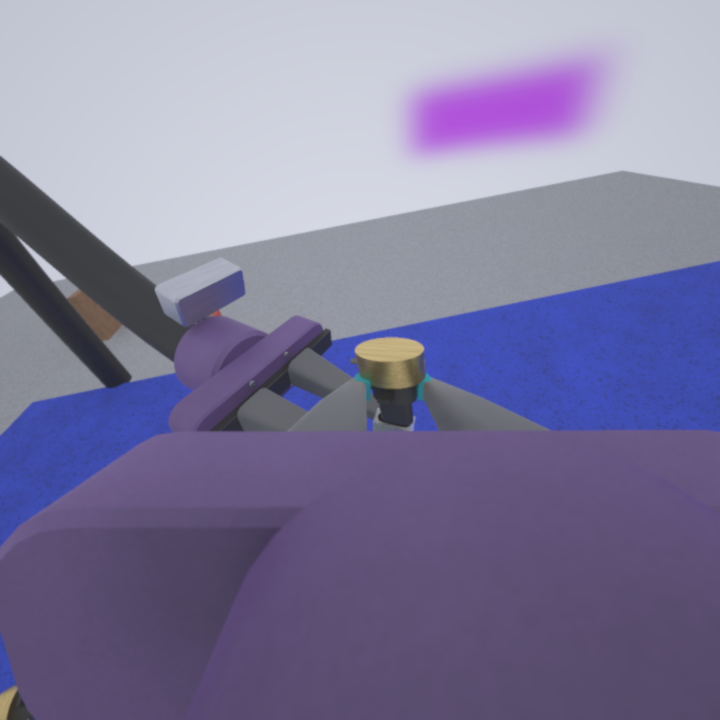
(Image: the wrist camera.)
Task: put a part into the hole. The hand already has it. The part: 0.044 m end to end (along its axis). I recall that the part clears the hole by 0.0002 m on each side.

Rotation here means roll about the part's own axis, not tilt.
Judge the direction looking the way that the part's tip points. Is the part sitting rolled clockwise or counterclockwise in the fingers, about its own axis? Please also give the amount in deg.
25° clockwise
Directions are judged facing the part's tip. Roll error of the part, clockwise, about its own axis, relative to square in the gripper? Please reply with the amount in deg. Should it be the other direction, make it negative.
-25
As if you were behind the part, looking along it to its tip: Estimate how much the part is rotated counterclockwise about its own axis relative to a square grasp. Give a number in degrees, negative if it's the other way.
-25
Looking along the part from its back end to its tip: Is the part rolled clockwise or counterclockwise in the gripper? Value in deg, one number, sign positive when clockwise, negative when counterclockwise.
+25
